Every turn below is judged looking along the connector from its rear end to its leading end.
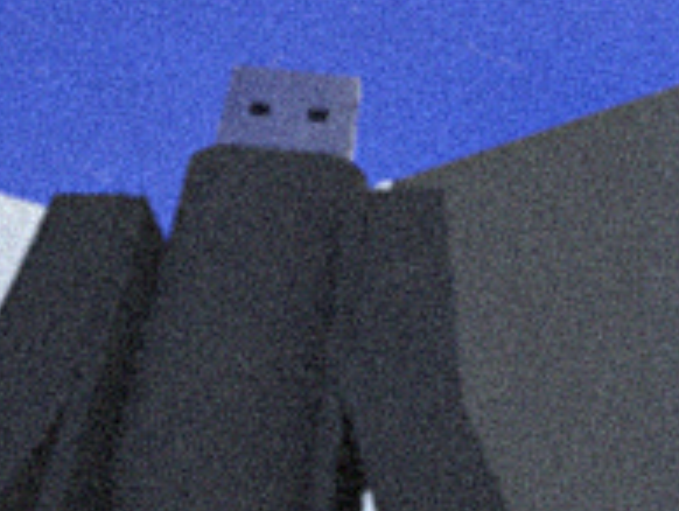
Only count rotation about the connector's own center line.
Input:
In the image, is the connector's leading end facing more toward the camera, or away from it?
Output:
Away
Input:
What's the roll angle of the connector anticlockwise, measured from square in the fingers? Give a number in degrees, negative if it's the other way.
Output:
-10
